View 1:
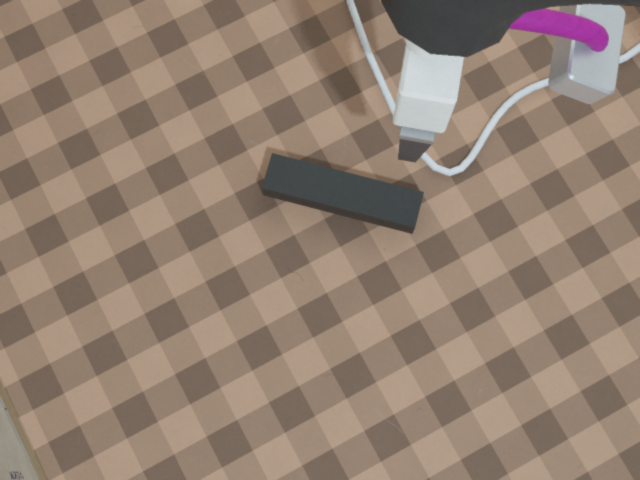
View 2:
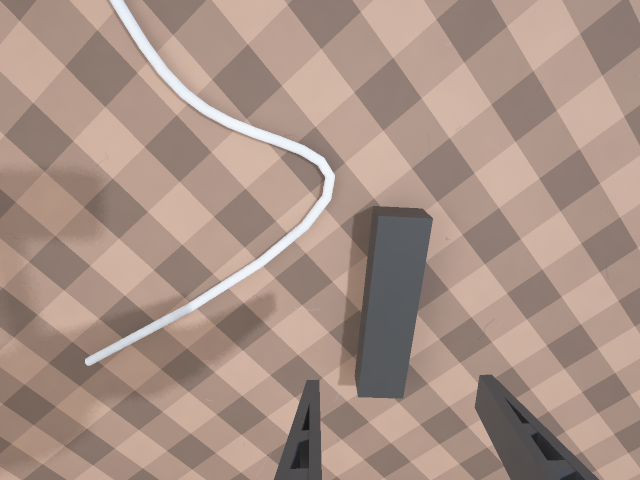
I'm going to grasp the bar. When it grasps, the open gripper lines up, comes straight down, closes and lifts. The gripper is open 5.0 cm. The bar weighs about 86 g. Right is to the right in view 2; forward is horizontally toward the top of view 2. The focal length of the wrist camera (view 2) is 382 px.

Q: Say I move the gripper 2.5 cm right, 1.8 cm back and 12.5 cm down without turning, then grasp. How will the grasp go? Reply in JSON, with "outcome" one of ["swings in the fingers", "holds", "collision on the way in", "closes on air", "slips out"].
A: {"outcome": "holds"}

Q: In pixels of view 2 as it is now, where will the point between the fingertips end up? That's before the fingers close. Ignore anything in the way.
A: (394, 275)

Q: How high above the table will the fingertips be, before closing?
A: 1.5 cm
